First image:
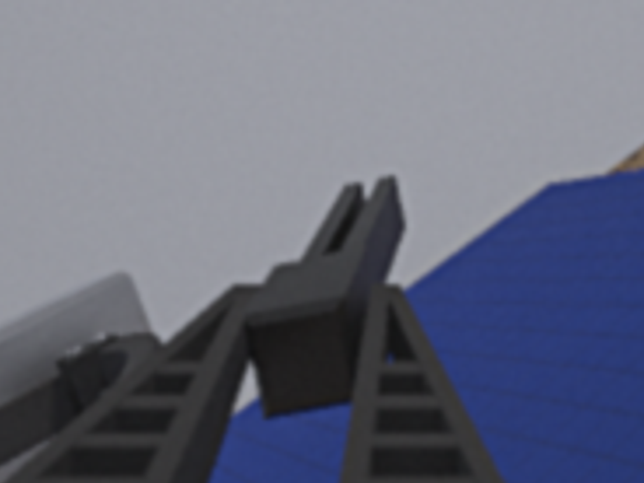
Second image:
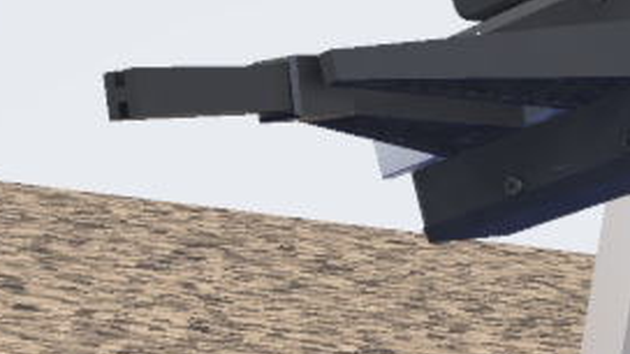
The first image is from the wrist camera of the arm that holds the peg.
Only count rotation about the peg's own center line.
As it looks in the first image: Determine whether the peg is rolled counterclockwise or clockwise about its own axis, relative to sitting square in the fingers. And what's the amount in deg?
counterclockwise, 12°
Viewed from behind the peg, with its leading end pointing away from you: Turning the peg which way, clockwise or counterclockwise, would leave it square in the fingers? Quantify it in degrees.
clockwise, 12°
